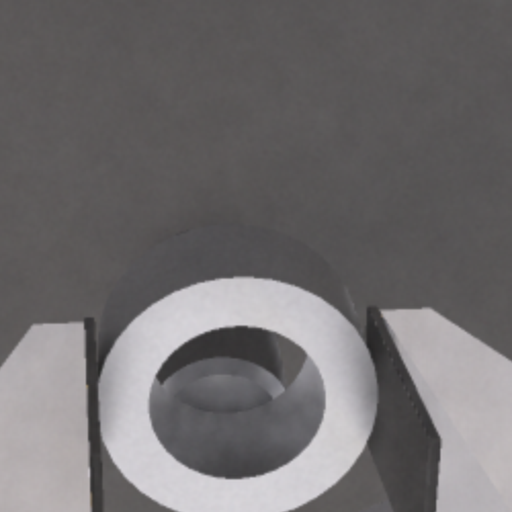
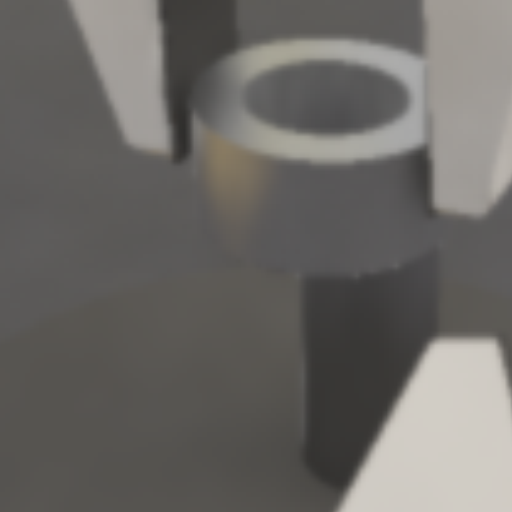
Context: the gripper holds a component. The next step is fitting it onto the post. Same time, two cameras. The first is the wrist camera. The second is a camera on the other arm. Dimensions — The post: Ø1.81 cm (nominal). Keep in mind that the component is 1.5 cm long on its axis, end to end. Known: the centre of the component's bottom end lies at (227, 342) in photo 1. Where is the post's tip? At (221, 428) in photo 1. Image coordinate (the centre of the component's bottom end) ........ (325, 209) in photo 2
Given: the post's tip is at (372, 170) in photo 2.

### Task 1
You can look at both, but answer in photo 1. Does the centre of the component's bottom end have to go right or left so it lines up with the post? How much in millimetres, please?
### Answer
2.1 mm left
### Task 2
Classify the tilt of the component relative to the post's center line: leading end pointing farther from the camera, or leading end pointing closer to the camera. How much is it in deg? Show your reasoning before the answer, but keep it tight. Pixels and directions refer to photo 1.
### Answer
If it were straight, the component would be seen about 26° from end-on
It's seen about 28° from end-on
Its rear end leans 28 - 26 = 2° farther from the camera, so its leading end points closer to the camera
Answer: 2° closer
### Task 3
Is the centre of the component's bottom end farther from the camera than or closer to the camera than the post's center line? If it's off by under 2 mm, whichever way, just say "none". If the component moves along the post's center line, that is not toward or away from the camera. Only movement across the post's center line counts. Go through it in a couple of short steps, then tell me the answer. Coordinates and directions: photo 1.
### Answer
Photo 1: leading end at (227, 342), post at (221, 428)
Photo 2: leading end at (325, 209), post at (372, 170)
Let g be the gap along the axis, d the offset away from photo 1's camera, and s the offset to the right in photo 1
s ≈ 2.1 mm
In photo 1 it looks -10.0 mm out along the axis: 0.5 g + 0.87 d - 0.01 s = -10.0
In photo 2 it looks -4.6 mm out along the axis: 0.86 g + 0.48 d + 0.14 s = -4.6
Solving: g = 1.0 mm, d = -12.1 mm
Answer: closer
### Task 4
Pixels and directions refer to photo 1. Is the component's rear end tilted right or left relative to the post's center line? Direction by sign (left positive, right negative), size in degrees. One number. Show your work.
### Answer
Leading end at (227, 342)
10 mm back along its center line: (234, 384)
If it were straight, that would be at (233, 381)
The difference has a component of 0.1 px right
At about 8.95 px/mm, that's 0.1 / 8.95 = 0.0 mm
Its rear end leans asin(0.0 / 10) = 0° that way
Answer: 0
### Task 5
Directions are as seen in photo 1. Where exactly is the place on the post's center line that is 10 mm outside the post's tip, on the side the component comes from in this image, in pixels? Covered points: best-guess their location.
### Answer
(226, 471)
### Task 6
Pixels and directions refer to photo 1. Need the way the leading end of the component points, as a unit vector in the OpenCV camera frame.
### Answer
[-0.01, -0.45, 0.89]
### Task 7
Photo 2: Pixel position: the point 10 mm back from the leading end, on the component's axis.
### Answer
(326, 132)
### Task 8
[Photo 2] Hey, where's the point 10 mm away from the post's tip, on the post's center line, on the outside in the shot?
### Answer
(373, 97)
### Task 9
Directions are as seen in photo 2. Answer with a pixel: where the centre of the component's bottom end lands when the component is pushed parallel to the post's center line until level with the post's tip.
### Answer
(325, 216)
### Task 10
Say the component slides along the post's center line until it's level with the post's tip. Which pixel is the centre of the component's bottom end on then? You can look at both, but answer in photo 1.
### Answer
(227, 338)
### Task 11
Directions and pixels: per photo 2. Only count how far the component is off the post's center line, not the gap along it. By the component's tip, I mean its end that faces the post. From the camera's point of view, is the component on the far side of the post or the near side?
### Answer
The near side
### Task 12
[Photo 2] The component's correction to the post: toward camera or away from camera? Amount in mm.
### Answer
Away from camera, 10.9 mm.
